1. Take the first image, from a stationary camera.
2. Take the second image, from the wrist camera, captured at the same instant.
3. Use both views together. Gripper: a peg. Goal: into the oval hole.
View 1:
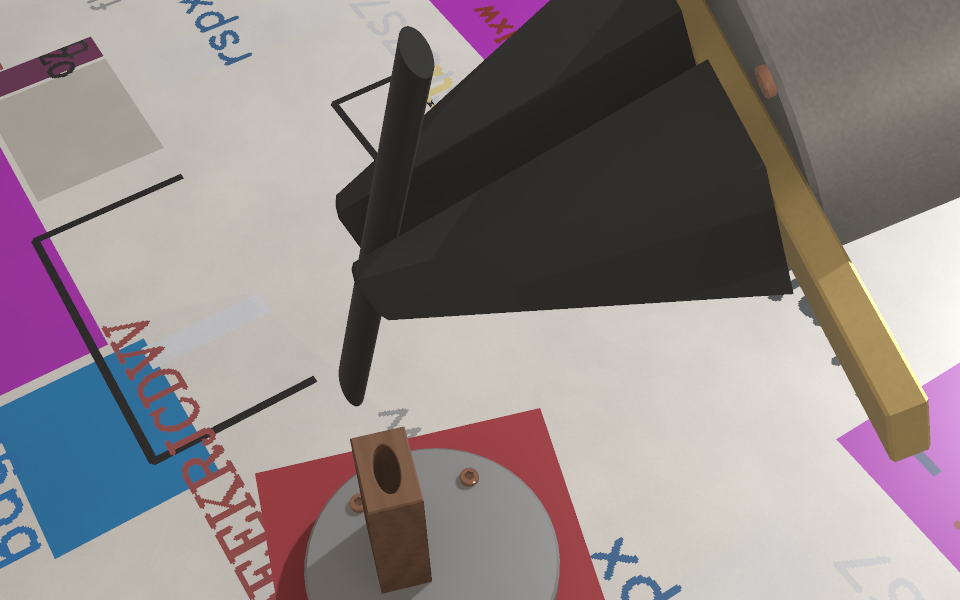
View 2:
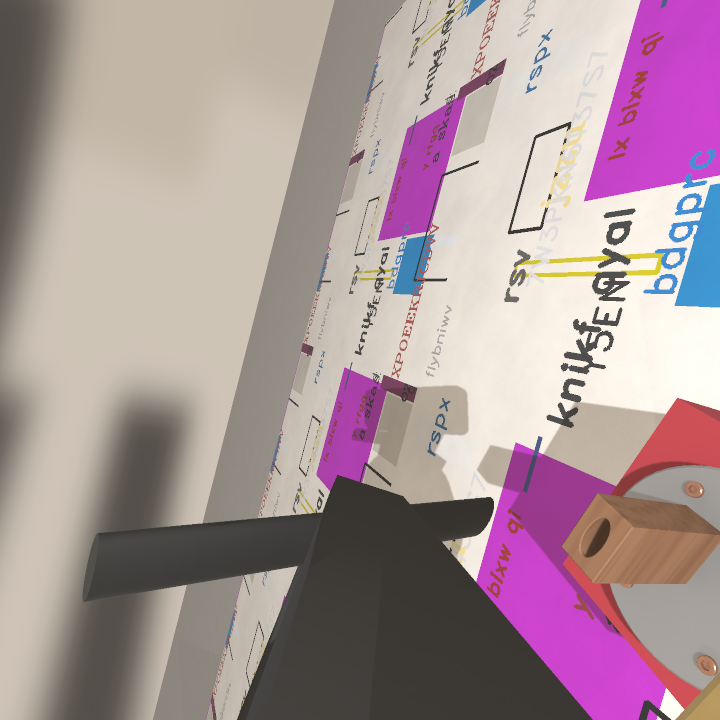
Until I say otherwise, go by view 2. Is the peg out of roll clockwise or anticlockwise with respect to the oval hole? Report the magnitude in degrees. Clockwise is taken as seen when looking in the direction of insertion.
0 degrees

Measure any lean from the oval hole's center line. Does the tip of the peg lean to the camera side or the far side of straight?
It leans to the far side, by 10°.

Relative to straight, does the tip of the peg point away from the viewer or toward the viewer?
away

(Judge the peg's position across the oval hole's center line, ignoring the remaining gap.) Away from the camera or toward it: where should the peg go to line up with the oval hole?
Toward it

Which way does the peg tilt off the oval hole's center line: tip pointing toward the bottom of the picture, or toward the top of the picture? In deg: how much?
up, 8 degrees

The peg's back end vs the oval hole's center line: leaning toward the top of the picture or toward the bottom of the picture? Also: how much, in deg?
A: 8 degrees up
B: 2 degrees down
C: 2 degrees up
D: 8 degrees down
D

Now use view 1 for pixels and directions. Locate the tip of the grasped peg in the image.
[351, 381]

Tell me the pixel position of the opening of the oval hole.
[386, 468]

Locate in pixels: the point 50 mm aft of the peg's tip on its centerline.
[385, 209]

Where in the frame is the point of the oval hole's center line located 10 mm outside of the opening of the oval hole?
[382, 446]

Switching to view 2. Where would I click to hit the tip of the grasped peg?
[481, 516]

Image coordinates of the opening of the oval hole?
[594, 537]

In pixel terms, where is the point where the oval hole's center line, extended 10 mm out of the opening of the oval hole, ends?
[569, 535]

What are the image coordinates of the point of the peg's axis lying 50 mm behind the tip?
[305, 539]

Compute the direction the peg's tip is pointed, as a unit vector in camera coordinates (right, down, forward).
[0.79, 0.12, 0.60]

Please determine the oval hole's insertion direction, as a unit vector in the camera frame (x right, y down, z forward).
[0.88, 0.21, 0.43]

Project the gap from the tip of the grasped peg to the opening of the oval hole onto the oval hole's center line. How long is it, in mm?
37.4 mm

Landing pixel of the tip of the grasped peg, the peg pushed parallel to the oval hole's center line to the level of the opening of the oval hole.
[583, 525]

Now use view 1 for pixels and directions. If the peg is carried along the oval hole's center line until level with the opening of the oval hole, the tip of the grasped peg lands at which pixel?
[367, 472]

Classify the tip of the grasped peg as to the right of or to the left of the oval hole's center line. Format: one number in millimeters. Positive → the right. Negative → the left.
-4.2
